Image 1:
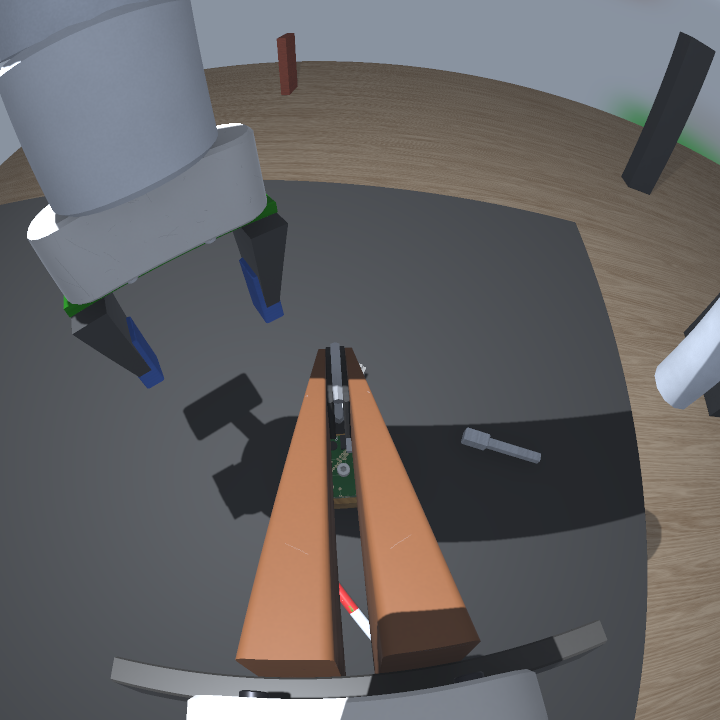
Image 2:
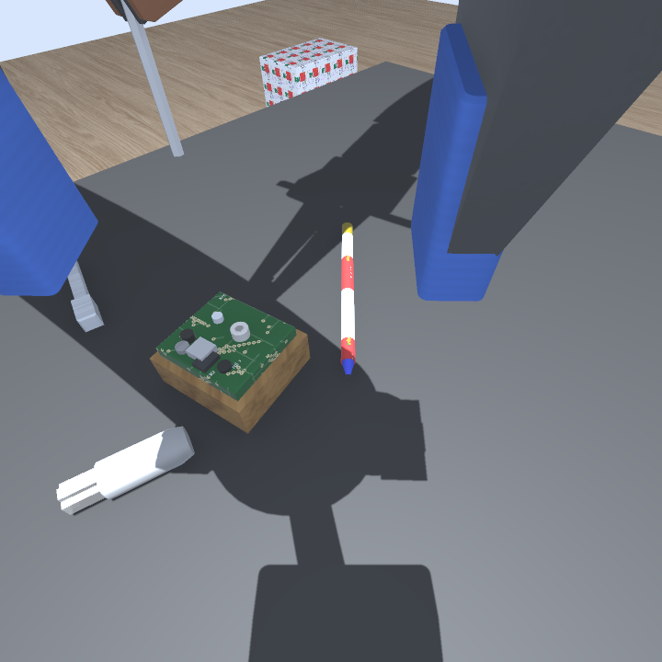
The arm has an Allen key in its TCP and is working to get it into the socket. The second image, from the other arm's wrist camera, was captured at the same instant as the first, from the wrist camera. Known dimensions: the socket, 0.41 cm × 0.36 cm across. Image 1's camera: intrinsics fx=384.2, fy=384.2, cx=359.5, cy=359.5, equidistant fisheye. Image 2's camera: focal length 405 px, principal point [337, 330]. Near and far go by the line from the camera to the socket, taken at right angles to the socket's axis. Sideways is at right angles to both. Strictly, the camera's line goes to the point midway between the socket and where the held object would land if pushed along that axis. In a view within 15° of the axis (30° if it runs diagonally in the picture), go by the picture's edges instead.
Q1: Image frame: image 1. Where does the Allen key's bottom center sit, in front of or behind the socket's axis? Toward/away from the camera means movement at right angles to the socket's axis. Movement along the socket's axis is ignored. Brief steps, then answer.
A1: Image 1: bottom at [339, 416], socket at [343, 468]
Image 2: bottom at [178, 154], socket at [238, 327]
Let g be the gap along the axis, d the offset away from image 1's camera, and s the offset to the right in image 1
s ≈ -0.4 mm
In image 1 it looks 25.0 mm out along the axis: 0.27 g + 0.96 d = 25.0
In image 2 it looks 56.7 mm out along the axis: 0.69 g - 0.43 d + 0.59 s = 56.7
Solving: g = 84.0 mm, d = 2.4 mm
Answer: behind

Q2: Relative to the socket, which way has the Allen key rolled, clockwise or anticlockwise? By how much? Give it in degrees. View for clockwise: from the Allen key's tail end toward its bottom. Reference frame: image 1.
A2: Unclear from this view: probably between 24 degrees clockwise and 12 degrees anticlockwise. I'd look again from closer, or from another side.
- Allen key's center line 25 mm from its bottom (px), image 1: [337, 391]
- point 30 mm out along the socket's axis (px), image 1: [342, 455]
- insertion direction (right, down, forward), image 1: [-0.02, 0.53, 0.85]
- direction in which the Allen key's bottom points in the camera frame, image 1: [-0.02, 0.53, 0.85]
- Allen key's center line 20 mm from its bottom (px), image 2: [155, 83]
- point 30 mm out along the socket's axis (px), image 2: [223, 280]
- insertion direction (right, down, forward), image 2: [0.02, 0.65, 0.76]
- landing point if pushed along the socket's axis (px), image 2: [236, 331]
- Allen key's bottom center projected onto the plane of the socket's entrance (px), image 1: [342, 465]
